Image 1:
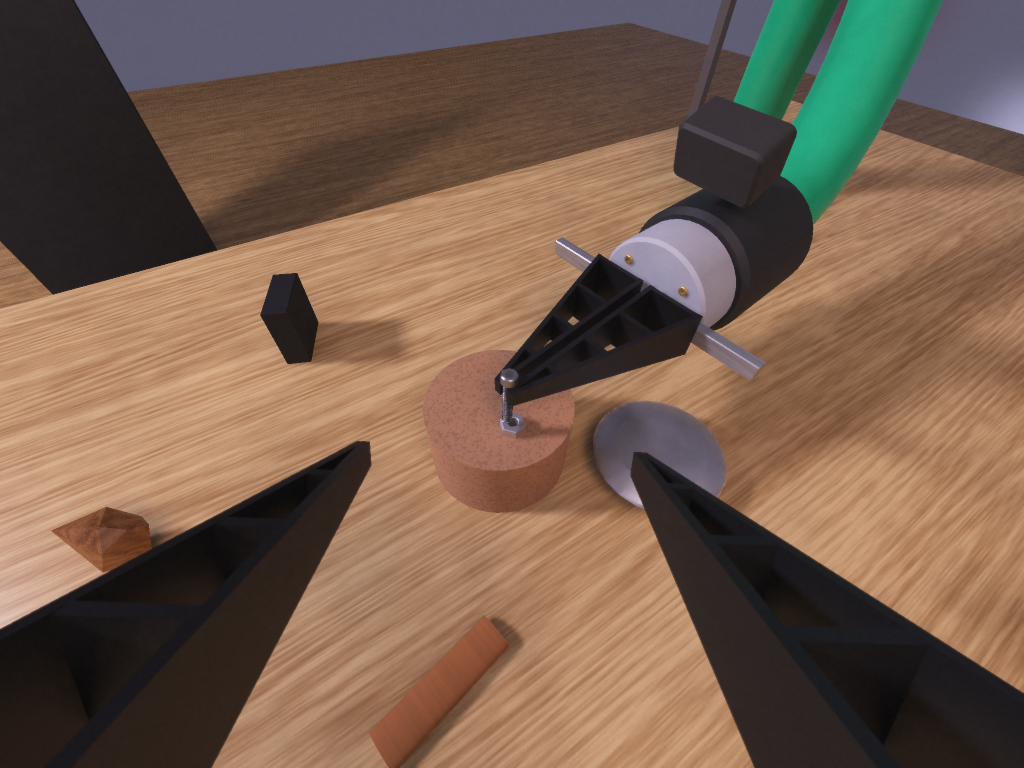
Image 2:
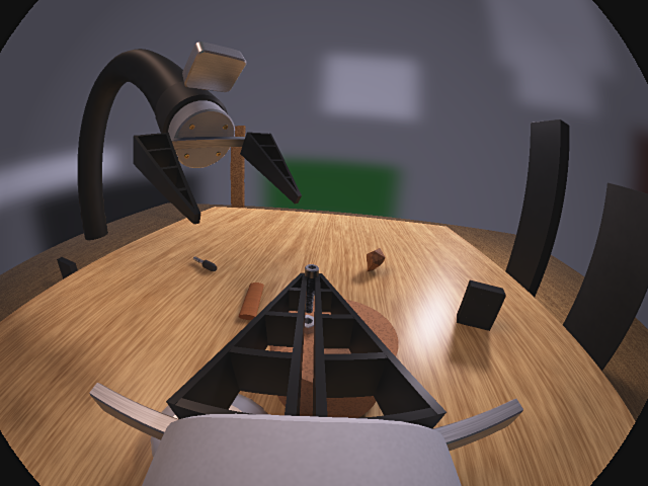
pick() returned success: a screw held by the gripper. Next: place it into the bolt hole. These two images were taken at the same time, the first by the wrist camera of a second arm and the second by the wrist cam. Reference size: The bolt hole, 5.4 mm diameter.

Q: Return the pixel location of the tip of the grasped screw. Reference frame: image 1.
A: [506, 419]

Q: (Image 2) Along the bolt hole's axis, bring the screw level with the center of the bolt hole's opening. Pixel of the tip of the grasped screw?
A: [308, 317]

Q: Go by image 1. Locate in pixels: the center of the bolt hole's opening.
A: [512, 421]

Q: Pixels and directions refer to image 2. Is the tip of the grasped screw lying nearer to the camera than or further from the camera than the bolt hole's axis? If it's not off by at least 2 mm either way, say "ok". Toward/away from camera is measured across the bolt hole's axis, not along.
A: further

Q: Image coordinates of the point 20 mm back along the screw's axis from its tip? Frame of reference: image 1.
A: [508, 391]

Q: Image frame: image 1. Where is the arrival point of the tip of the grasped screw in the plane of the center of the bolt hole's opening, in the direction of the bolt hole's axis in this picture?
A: [506, 425]

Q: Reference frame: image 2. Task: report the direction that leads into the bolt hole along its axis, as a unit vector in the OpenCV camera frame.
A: [-0.05, 0.94, 0.34]

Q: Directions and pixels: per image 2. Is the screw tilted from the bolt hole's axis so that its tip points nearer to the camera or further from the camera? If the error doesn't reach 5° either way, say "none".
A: none

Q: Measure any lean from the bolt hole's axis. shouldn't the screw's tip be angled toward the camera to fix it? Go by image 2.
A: yes

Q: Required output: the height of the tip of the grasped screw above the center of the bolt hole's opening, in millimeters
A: 5 mm

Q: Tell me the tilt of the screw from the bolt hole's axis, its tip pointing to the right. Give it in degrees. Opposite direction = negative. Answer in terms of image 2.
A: -1

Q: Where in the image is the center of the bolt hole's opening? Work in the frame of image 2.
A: [307, 320]

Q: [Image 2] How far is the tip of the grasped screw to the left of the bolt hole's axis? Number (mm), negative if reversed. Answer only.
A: 0

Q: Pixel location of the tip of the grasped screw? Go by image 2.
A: [308, 311]
